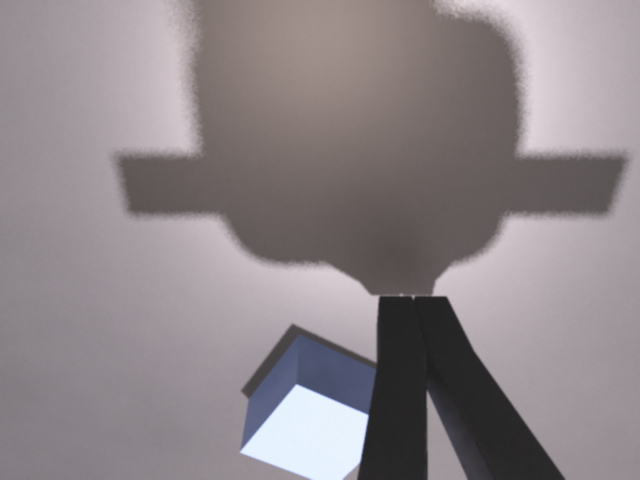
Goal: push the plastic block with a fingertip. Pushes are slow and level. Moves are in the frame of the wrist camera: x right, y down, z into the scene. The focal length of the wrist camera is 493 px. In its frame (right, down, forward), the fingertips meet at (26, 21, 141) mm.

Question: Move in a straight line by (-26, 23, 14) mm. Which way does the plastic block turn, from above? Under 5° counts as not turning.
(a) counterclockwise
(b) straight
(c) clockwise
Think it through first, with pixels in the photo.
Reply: The push goes from (411, 312) to (319, 379).
In the photo, it goes mostly left.
The center of mass is at (316, 412).
The push's line passes above the center of mass.
Pushing left, above the center of mass, turns it counterclockwise.
Answer: a
